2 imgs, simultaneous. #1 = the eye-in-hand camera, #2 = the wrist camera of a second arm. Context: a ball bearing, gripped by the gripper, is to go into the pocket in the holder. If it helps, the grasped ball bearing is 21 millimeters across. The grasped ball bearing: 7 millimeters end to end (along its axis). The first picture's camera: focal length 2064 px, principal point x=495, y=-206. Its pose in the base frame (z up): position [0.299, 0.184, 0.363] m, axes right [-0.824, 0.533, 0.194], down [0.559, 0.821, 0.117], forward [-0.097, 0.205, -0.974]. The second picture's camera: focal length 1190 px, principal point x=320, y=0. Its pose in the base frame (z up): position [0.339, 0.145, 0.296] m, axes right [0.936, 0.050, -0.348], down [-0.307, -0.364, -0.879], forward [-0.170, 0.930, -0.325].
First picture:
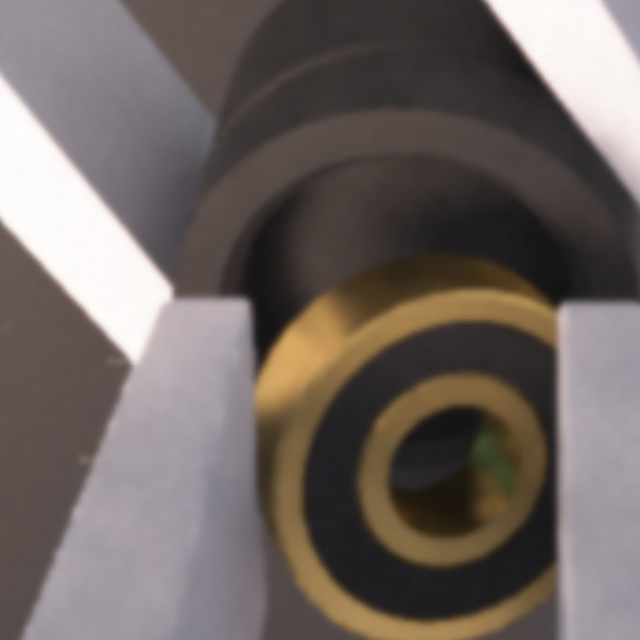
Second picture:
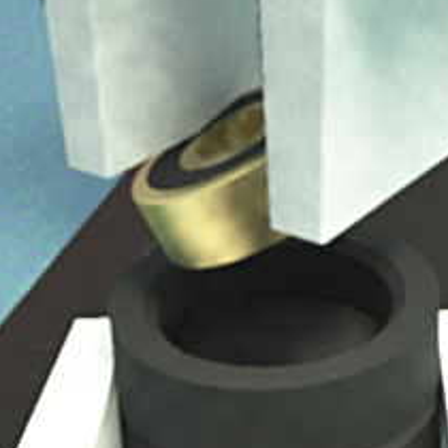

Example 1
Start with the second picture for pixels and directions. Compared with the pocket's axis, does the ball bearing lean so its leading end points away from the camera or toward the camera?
toward
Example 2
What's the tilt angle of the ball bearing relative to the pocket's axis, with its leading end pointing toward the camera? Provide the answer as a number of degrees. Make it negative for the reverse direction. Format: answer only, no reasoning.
3
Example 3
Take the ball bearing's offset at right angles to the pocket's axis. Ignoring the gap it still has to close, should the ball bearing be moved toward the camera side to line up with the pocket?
Yes
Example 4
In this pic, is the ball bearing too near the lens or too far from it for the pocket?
Too far
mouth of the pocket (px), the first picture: x=405, y=315
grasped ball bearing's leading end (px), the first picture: x=418, y=424
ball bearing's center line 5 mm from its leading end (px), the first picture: x=444, y=459
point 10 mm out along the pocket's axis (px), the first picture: x=394, y=415
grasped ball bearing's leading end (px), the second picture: x=270, y=194
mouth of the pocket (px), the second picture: x=274, y=291
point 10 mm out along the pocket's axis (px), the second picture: x=269, y=190
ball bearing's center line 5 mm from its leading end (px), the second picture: x=244, y=148
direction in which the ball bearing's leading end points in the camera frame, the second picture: [0.46, 0.86, 0.23]
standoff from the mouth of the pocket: 8.6 mm
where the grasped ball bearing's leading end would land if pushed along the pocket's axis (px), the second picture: x=274, y=279
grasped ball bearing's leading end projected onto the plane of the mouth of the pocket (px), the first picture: x=426, y=338
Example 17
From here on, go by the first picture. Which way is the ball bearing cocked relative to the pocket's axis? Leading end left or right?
left
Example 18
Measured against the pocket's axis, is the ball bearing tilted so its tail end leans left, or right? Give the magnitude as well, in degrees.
right, 19°
